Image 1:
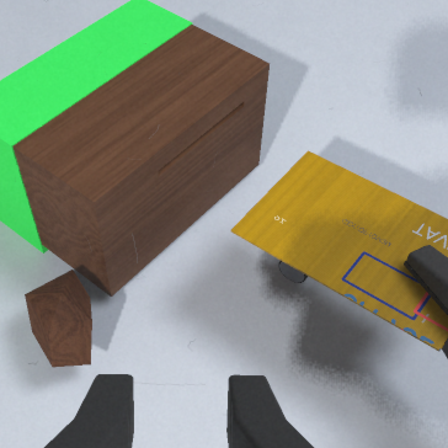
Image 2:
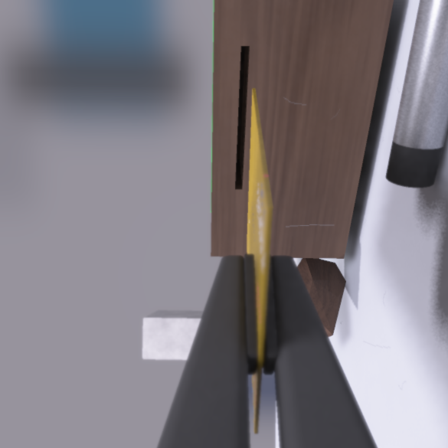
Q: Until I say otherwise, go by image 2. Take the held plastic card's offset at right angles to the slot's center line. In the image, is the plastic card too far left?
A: No
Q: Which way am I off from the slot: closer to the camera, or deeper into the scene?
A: Deeper into the scene.
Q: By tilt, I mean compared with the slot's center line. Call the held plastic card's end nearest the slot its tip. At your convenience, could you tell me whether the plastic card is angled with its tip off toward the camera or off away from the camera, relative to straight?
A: Away
